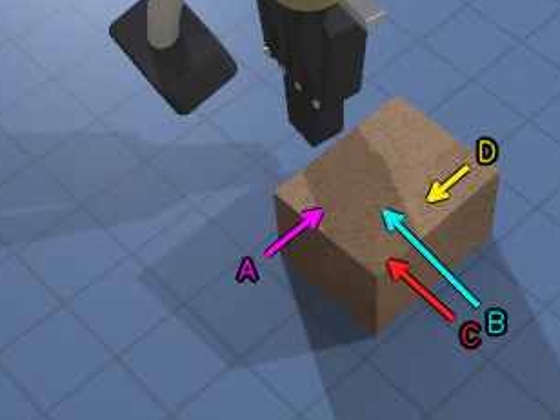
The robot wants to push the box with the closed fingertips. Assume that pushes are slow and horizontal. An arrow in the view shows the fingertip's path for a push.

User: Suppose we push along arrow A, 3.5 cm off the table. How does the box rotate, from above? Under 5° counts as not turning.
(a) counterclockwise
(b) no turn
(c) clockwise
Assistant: c
